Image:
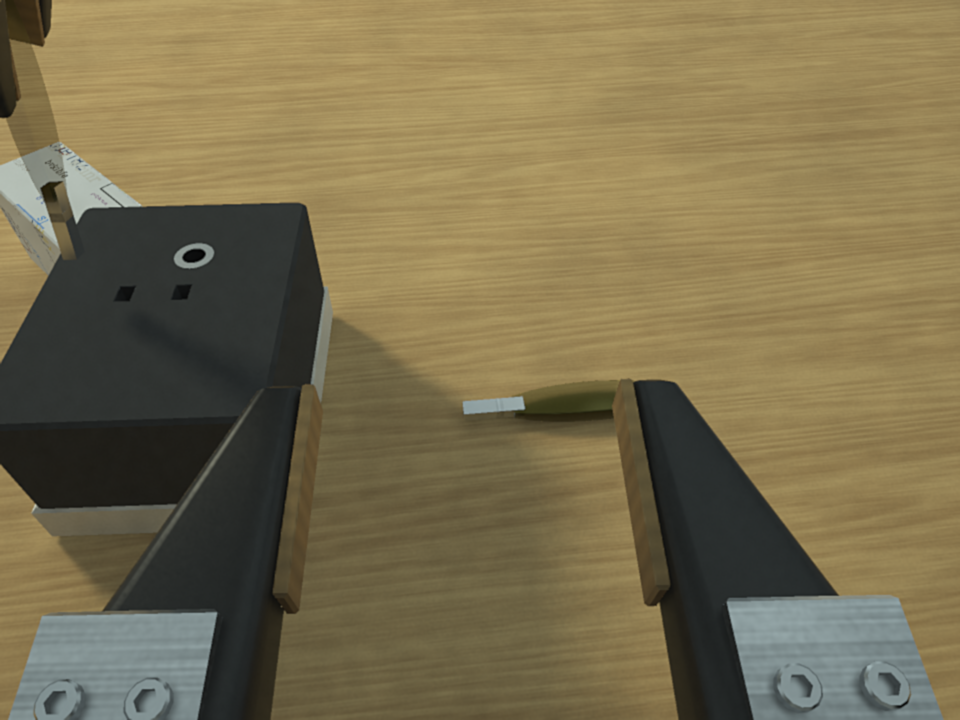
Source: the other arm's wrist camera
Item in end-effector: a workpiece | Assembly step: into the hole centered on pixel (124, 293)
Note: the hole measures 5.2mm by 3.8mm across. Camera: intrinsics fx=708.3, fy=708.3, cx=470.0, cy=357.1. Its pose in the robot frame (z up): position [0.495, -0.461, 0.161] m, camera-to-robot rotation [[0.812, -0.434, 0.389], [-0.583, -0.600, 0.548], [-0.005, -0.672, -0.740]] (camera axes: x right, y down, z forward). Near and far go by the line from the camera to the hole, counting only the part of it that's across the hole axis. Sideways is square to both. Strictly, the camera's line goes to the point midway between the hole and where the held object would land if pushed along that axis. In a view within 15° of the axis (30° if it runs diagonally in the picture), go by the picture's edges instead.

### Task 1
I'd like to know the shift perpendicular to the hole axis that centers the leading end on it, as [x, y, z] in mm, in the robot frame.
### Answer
[6.0, -7.4, 0.0]

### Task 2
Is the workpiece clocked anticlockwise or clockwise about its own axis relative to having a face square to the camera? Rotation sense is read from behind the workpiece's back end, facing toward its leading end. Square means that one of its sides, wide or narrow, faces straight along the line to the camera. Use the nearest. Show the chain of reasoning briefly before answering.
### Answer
Across its leading end, its midline runs from (67, 256) to (81, 256)
Square to the camera, that would run from (66, 257) to (81, 254)
So it's rolled about 28° clockwise
Answer: clockwise

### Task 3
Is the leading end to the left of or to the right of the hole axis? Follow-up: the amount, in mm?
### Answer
left, 6.1 mm

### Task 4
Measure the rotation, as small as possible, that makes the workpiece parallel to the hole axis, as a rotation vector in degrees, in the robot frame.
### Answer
[13, -10, 0]

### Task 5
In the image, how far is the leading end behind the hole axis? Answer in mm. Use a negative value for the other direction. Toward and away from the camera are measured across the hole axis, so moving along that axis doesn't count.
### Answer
7.3

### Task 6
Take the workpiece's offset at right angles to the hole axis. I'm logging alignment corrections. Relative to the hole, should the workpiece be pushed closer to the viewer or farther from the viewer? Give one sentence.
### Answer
It should be pushed closer to the viewer.

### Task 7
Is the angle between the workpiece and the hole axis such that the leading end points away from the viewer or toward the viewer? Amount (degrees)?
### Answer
toward, 13 degrees

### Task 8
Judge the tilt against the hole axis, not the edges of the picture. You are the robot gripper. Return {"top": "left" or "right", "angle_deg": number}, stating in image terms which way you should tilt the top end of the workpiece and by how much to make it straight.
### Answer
{"top": "left", "angle_deg": 9}

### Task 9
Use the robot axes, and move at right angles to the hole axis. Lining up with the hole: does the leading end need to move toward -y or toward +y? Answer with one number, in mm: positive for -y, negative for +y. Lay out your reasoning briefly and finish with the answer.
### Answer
Move to the right ≈ 6.1 mm, along [1.00, -0.02, 0.00]
Move away from the viewer ≈ -7.3 mm, along [0.02, 1.00, 0.00]
y: 6.1 × -0.02 + -7.3 × 1.0 = -7.4 mm
Answer: 7.4
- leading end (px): (74, 256)
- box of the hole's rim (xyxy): [113, 286, 135, 301]
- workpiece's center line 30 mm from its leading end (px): (33, 125)
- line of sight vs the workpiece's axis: 69 degrees
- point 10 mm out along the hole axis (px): (109, 261)
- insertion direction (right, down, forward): [0.00, 0.67, 0.74]
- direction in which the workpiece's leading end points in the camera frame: [0.00, 0.85, 0.53]

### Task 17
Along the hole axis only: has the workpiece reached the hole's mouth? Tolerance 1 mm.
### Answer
no
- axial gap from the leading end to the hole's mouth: 9.6 mm
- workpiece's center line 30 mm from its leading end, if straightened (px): (12, 141)
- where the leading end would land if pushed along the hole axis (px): (90, 286)
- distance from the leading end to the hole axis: 9.5 mm
